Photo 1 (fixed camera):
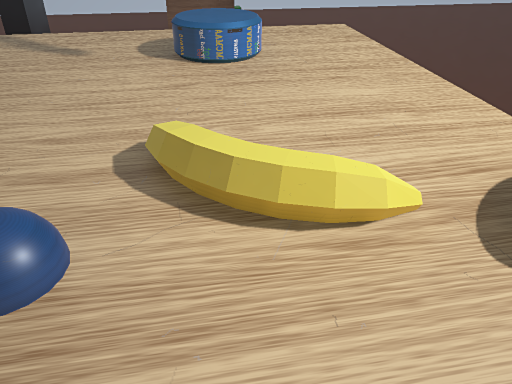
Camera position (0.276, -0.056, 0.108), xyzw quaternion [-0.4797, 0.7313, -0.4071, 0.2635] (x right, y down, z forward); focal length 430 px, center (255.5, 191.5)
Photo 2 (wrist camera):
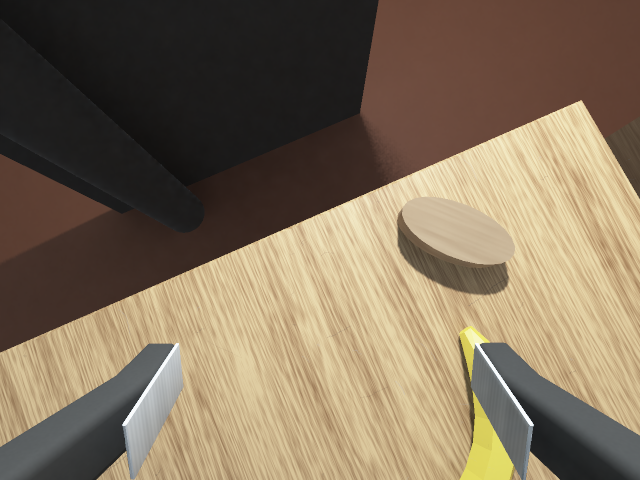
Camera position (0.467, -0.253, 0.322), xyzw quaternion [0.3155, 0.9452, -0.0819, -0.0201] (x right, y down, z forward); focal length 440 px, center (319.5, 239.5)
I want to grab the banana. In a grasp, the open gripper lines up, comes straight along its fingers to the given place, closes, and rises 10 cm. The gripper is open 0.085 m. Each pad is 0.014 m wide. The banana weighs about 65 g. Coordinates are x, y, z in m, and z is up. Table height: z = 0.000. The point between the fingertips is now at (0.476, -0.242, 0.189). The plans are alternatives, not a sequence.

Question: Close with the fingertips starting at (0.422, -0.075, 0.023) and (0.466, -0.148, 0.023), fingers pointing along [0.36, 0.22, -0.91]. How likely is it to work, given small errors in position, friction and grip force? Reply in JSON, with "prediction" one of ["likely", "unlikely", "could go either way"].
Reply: {"prediction": "could go either way"}

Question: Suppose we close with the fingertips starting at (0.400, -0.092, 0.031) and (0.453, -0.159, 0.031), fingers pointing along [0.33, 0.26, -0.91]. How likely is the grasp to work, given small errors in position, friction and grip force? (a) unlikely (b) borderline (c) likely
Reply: a

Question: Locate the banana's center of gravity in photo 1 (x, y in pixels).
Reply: (250, 170)
